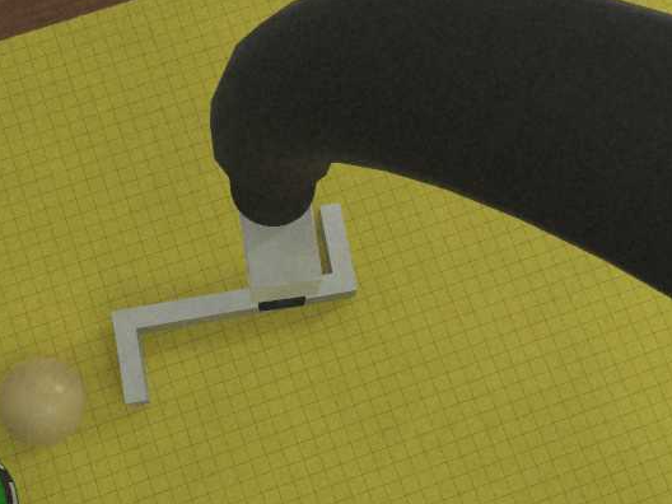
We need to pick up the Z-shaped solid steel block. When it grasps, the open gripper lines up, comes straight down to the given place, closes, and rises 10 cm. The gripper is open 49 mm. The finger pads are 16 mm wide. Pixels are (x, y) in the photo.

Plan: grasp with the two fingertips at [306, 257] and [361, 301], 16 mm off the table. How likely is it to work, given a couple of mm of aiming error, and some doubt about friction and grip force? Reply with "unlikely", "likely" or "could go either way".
could go either way
